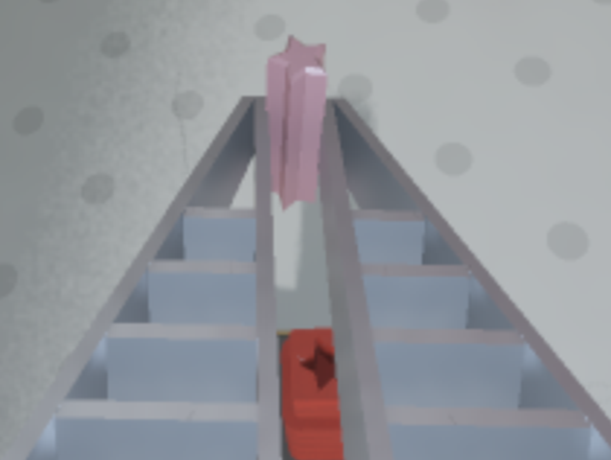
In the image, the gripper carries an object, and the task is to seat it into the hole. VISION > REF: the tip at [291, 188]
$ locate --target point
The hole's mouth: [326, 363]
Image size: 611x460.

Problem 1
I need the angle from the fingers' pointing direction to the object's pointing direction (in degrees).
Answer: 65°

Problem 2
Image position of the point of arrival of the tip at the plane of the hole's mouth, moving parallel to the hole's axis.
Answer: [306, 339]

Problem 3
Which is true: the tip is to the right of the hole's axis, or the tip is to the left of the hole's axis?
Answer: left

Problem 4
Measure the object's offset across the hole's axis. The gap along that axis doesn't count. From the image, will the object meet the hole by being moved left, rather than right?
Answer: No

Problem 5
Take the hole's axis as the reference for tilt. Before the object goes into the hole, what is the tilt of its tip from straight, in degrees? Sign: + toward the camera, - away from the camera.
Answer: +3°

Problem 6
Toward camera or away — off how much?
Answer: 4.4 mm away from the camera.

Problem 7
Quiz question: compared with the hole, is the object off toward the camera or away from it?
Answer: Away from it
